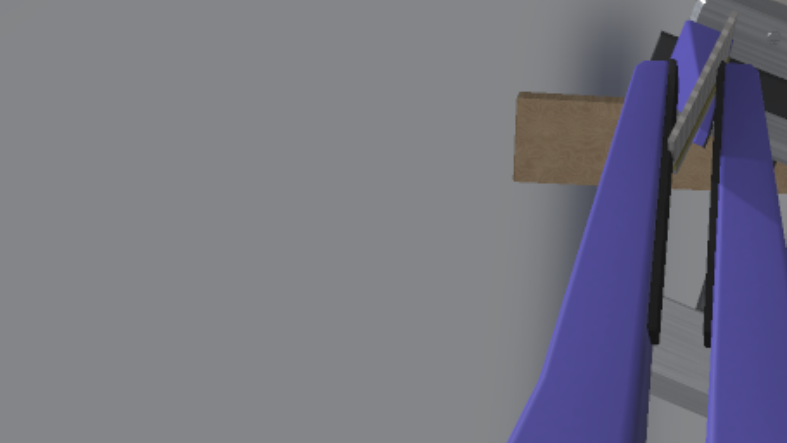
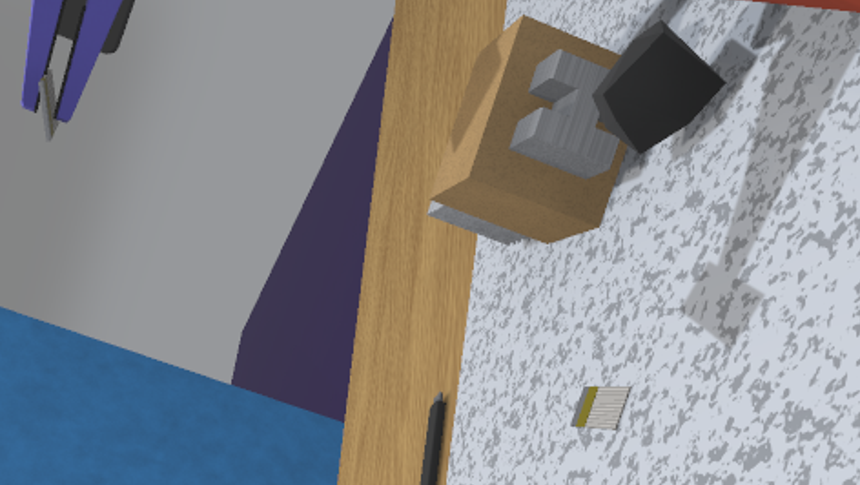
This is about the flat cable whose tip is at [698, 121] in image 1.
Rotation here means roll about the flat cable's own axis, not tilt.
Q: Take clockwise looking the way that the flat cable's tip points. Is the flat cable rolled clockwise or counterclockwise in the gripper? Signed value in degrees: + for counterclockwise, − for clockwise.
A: -24
